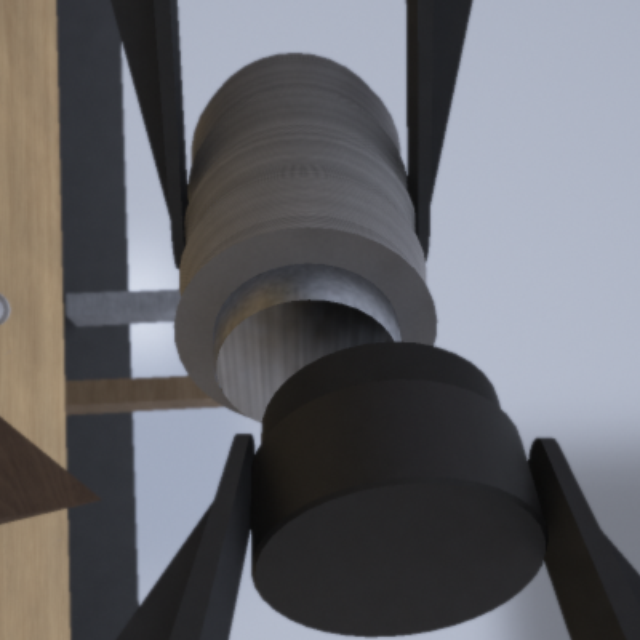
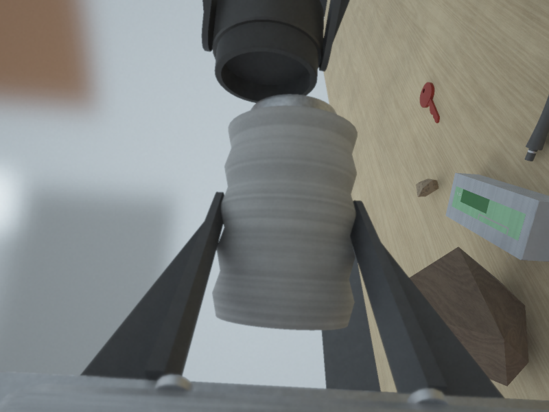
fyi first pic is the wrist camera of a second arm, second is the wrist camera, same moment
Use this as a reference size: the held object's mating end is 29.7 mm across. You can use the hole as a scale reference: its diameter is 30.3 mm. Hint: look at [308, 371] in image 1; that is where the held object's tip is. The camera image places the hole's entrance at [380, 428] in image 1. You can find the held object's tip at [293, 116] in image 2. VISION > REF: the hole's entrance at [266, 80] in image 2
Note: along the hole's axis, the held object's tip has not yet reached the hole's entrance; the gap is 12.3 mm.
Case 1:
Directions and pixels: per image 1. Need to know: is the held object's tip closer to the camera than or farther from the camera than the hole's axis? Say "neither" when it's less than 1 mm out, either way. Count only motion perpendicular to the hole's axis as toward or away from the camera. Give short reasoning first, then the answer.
Image 1: tip at [308, 371], hole at [380, 428]
Image 2: tip at [293, 116], hole at [266, 80]
Let g be the gap along the axis, d the offset away from image 1's camera, and s the offset to the right in image 1
s ≈ -9.8 mm
In image 1 it looks 10.2 mm out along the axis: 0.76 g - 0.65 d - 0.04 s = 10.2
In image 2 it looks 10.5 mm out along the axis: 0.85 g + 0.52 d - 0.04 s = 10.5
Solving: g = 12.3 mm, d = -0.7 mm
Final answer: neither
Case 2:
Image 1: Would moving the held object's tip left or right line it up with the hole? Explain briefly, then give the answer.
Tip at [308, 371], hole at [380, 428]
Gap along the axis ≈ 12.3 mm
Pushed straight in, it lands at [312, 431]
Its miss has a component of 67.5 px left
Scale that way ≈ 6.91 px/mm
Offset = 67.5 / 6.91 = 9.8 mm
Final answer: right
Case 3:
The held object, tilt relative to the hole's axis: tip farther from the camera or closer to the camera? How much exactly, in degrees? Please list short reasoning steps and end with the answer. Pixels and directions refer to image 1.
Tip at [308, 371]
50 mm back along its center line: [298, 189]
If it were straight, that would be at [296, 189]
The difference has a component of 0.1 px closer to the camera
At about 4.64 px/mm, that's 0.1 / 4.64 = 0.0 mm
Its rear end leans asin(0.0 / 50) = 0° that way
Final answer: 0°
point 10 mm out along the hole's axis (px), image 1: [373, 379]
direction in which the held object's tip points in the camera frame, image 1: [0.06, 0.78, -0.62]
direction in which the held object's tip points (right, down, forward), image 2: [0.06, -0.98, 0.19]
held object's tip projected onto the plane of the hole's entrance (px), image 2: [294, 82]
